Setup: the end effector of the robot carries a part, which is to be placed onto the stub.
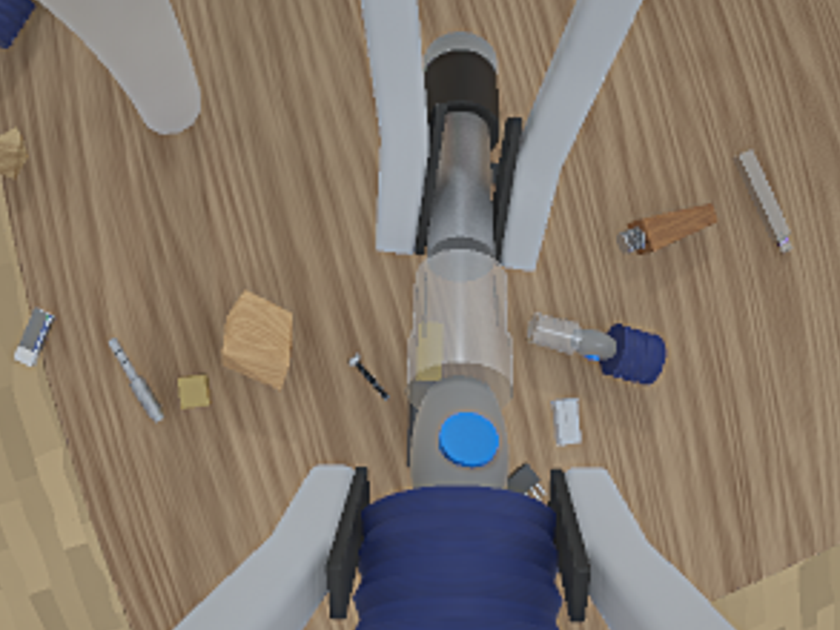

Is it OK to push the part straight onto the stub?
Yes. It's lined up and straight, so slide it straight on.
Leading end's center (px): (460, 278)
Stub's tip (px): (460, 260)
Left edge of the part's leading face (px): (415, 278)
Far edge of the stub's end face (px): (460, 282)
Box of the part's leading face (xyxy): [415, 248, 505, 306]
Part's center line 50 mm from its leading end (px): (459, 485)
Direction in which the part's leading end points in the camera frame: [0.02, -0.88, 0.47]
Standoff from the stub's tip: 6 mm
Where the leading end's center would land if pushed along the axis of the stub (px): (460, 260)
